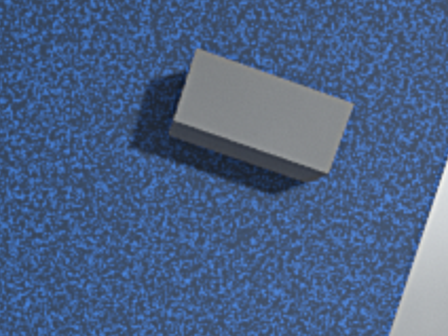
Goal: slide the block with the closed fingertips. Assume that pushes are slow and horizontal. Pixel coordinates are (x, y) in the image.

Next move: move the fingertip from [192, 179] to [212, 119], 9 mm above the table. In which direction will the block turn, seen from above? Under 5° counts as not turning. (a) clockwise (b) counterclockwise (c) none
a
